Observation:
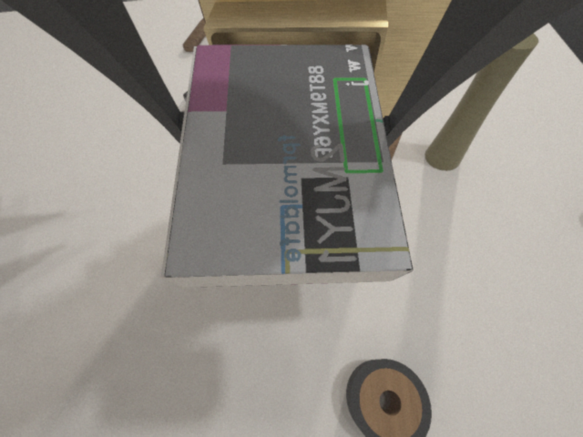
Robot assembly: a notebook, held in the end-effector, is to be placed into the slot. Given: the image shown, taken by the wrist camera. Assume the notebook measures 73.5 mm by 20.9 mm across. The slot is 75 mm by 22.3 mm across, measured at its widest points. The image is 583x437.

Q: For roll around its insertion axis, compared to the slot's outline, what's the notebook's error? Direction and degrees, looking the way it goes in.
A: Clockwise 5°
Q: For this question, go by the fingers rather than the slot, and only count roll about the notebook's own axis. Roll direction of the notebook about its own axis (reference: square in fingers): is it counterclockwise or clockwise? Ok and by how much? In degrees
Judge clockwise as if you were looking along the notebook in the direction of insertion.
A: 0 degrees
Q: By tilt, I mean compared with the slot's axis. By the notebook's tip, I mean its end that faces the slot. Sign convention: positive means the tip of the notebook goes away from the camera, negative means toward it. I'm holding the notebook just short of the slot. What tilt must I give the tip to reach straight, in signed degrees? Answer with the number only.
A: 4
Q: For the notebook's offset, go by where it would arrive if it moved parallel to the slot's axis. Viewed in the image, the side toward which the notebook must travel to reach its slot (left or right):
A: Right
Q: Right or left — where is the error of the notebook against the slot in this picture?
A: Left
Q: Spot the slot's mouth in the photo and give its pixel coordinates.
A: (294, 57)
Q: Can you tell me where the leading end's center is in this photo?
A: (283, 66)
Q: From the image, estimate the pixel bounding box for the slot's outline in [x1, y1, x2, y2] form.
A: [208, 31, 382, 80]
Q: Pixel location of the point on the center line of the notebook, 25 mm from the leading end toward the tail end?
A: (284, 109)
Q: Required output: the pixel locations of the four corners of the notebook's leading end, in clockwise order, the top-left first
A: (194, 45), (370, 45), (358, 84), (206, 85)
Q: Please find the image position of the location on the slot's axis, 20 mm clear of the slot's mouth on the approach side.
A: (289, 86)
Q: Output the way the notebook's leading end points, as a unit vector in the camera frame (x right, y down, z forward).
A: [-0.03, -0.93, 0.38]
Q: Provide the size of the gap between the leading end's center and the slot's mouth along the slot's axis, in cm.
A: 0.77
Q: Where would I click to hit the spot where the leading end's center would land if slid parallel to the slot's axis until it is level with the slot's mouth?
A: (285, 56)
